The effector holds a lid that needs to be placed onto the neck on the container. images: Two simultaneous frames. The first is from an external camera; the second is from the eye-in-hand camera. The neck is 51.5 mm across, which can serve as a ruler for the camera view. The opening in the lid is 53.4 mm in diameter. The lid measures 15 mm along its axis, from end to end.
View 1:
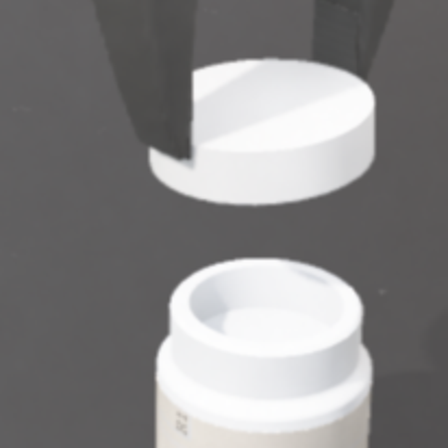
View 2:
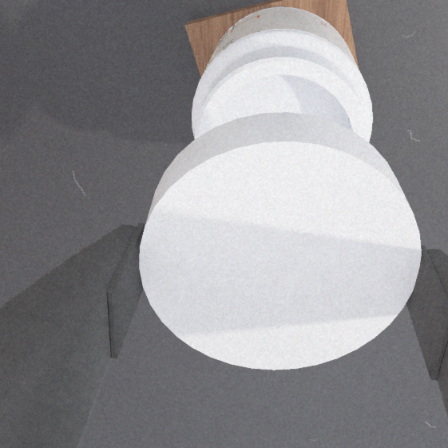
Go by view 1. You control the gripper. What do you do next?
Swing the lid's rear end 4° right, pivoting on its leading end. Shift the lid 2.5 mm right and 2.9 mm closer to the camera. Then slide it straight on.
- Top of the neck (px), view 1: (266, 302)
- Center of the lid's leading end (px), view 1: (261, 154)
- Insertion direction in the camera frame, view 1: [0.00, 0.89, 0.45]
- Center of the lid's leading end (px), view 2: (278, 231)
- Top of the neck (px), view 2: (282, 146)
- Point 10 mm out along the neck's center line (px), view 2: (281, 159)
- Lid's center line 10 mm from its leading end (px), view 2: (280, 256)
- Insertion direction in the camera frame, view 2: [0.00, -0.47, 0.89]
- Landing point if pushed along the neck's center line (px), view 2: (279, 157)
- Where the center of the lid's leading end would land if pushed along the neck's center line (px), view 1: (257, 297)
